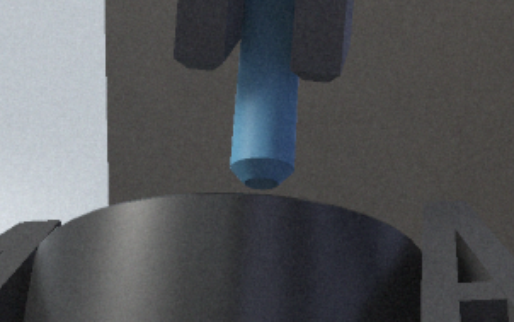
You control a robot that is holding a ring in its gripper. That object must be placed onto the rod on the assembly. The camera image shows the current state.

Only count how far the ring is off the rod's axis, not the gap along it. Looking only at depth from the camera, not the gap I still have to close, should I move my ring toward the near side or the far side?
Toward the near side.

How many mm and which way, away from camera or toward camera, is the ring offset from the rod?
2.0 mm away from the camera.

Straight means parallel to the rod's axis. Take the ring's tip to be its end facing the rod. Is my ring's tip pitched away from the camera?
Yes.

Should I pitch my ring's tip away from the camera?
No.

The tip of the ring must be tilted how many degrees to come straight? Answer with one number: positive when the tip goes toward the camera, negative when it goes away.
+4°

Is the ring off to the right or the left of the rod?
It's off to the left.

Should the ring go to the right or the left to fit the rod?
It should go to the right.

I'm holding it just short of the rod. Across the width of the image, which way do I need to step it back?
To the right.
